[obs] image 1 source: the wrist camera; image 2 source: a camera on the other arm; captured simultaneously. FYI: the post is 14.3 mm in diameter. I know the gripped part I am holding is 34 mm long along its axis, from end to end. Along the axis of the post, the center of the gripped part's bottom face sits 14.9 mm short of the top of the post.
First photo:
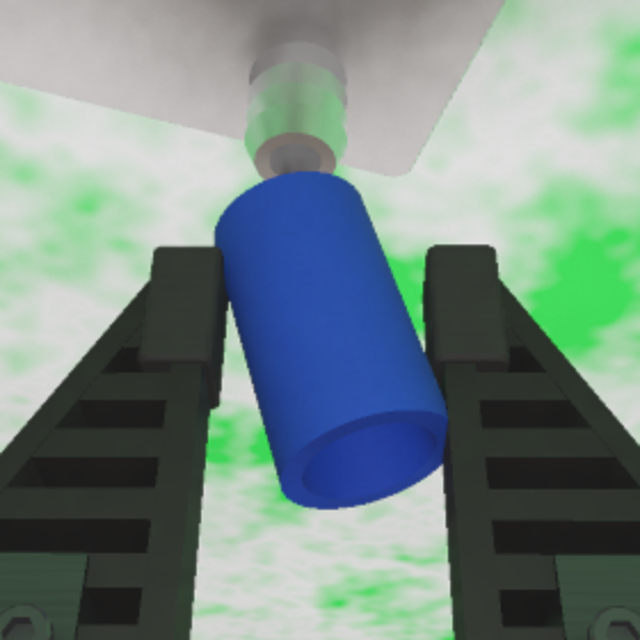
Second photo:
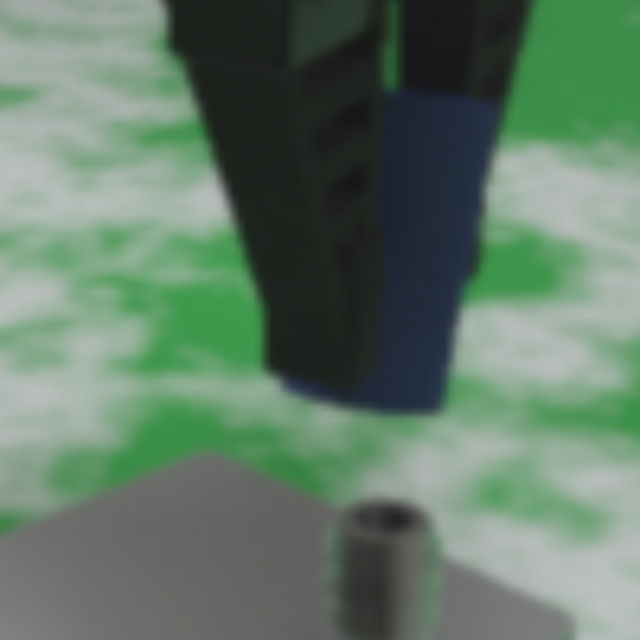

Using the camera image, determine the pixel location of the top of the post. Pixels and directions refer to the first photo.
(295, 162)

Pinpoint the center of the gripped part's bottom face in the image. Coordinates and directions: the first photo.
(289, 225)

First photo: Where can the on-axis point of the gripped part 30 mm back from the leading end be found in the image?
(358, 429)

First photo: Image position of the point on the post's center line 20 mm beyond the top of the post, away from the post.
(290, 276)

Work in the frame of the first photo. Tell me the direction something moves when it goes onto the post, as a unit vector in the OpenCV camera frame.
[0.01, -0.77, 0.64]

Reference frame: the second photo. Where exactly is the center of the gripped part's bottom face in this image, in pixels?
(360, 397)

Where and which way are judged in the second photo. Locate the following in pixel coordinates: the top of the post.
(385, 519)

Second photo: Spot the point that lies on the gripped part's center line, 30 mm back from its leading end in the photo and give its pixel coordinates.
(404, 130)

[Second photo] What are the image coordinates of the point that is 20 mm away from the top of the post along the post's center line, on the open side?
(393, 361)

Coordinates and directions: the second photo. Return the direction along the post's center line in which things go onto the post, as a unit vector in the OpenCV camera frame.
[-0.01, 0.86, 0.52]

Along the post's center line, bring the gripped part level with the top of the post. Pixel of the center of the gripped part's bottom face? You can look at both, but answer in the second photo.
(355, 513)

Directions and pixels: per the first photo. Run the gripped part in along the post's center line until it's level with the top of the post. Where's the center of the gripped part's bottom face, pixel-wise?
(292, 142)

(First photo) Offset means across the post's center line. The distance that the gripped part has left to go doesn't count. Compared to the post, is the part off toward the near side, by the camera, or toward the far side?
Toward the near side, 3.7 mm.

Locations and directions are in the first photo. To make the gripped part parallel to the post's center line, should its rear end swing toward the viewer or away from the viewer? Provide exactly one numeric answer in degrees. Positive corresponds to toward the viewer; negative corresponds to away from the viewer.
0.0
